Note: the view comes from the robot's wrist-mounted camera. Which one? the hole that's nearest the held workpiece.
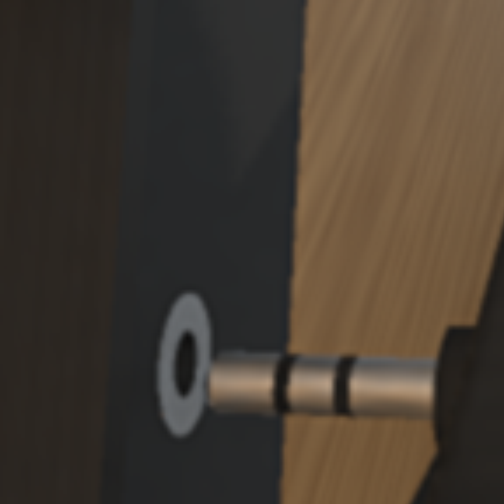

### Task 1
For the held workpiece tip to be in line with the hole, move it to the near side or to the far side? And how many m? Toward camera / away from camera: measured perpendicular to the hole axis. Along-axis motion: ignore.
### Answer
Far side, 0.0039 m
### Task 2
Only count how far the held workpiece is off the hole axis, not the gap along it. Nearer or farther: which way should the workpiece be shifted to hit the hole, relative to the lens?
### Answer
Farther
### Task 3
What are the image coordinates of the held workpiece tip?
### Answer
[211, 381]
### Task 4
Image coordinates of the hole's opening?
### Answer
[185, 363]
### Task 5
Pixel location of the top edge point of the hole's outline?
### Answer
[187, 329]
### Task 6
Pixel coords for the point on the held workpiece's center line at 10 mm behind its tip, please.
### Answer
[380, 387]
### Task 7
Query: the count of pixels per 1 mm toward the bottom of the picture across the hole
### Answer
16.6
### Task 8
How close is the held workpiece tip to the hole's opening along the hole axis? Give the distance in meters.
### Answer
0.0030 m
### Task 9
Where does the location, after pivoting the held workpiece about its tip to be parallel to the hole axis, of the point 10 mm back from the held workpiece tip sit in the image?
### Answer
[381, 384]
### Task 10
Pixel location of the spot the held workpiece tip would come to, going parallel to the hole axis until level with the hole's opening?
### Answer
[160, 380]
